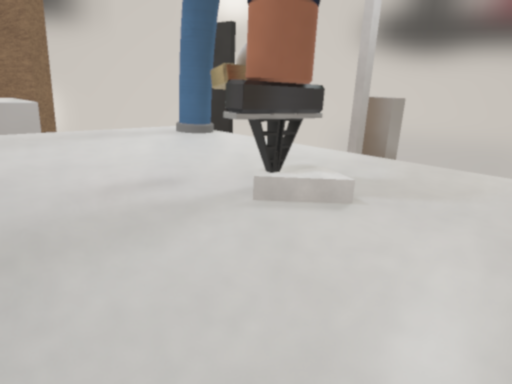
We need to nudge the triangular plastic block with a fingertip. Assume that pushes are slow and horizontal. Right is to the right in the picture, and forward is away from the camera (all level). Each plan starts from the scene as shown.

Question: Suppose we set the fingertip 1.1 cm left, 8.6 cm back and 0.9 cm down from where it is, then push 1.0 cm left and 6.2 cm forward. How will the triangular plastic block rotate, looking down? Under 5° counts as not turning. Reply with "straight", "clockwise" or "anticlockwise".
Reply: clockwise

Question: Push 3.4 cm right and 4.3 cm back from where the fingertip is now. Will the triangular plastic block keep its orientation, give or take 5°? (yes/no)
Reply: yes

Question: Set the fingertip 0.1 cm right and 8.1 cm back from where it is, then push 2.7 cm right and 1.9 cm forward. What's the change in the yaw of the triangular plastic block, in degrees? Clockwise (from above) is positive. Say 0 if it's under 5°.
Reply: 10

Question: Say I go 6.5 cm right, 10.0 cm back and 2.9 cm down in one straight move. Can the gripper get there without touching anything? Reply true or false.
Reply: false

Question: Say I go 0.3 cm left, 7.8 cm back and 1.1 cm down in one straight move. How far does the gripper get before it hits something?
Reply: About 4.6 cm

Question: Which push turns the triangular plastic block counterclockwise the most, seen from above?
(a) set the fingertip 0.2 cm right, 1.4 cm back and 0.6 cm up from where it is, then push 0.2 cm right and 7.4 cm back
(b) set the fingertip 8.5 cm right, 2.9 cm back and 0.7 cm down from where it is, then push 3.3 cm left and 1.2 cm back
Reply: (a)

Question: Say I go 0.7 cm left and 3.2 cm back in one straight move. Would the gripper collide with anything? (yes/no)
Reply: no

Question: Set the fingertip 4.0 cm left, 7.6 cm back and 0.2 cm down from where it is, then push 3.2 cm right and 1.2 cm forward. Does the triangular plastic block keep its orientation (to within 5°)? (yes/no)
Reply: yes

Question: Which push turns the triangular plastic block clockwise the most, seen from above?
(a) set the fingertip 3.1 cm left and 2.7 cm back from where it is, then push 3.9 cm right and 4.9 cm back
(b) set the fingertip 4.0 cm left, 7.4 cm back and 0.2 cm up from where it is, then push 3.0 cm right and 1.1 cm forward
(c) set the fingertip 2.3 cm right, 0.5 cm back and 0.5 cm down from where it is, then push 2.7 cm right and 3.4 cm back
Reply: (c)

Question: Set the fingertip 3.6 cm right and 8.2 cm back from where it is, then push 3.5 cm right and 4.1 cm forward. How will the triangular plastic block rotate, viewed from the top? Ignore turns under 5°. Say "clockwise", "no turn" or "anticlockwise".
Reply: anticlockwise

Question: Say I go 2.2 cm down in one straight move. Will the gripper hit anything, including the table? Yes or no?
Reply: Yes
